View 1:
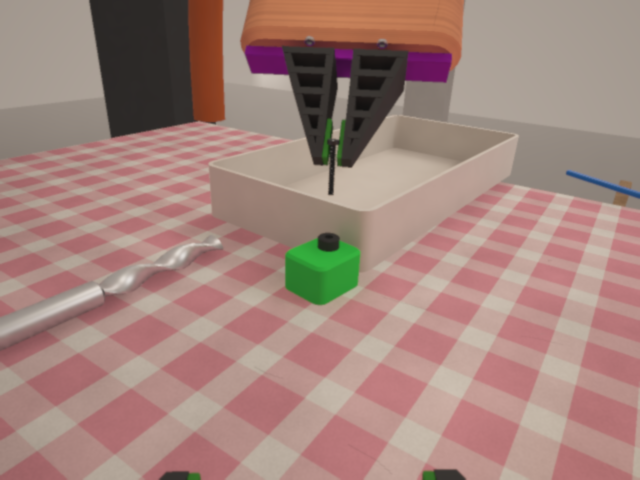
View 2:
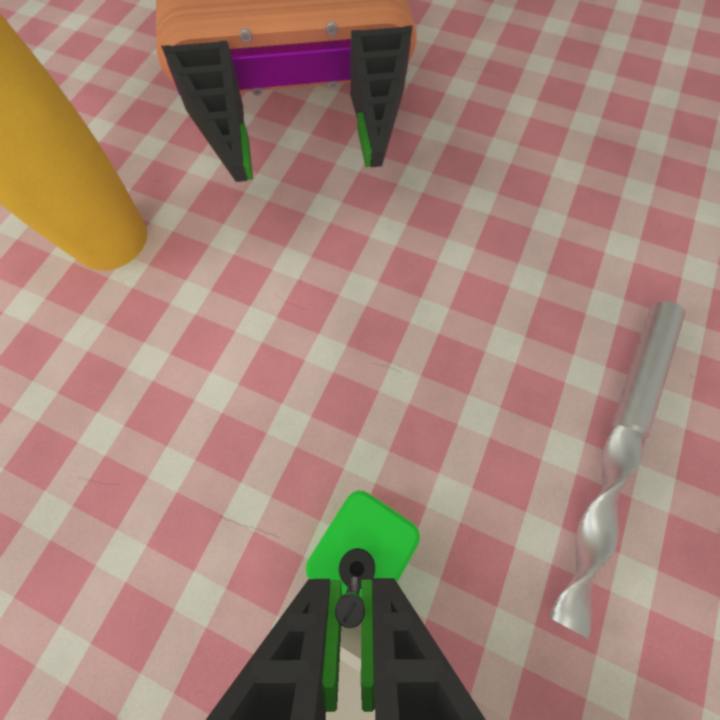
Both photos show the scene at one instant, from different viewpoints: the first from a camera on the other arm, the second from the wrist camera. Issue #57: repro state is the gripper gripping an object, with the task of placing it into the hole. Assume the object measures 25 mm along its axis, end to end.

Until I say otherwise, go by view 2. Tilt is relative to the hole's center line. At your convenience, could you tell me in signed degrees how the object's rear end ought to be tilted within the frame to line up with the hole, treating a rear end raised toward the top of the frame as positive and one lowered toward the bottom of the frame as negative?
+5.0°
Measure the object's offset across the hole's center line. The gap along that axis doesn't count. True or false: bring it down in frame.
False
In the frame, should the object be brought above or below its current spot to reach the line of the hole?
Above
